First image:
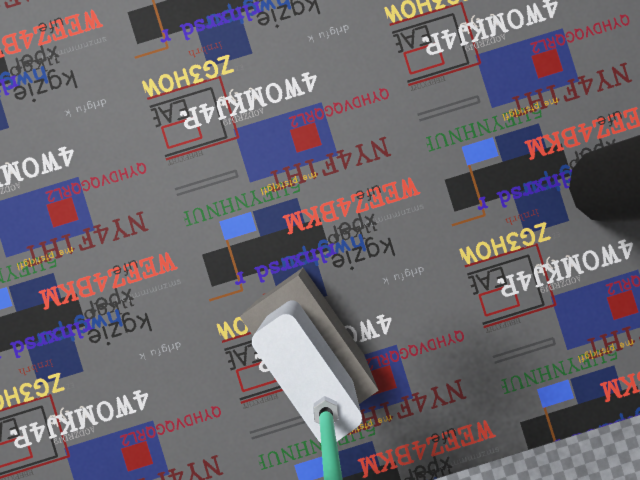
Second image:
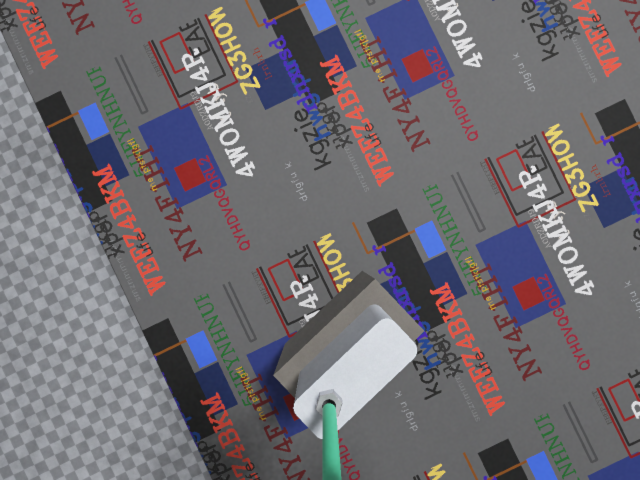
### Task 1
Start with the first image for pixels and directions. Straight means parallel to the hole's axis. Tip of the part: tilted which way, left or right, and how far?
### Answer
2° to the left
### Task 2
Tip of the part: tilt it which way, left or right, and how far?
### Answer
2° to the right
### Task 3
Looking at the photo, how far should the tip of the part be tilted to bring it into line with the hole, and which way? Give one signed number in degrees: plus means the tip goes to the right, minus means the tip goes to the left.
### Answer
2°
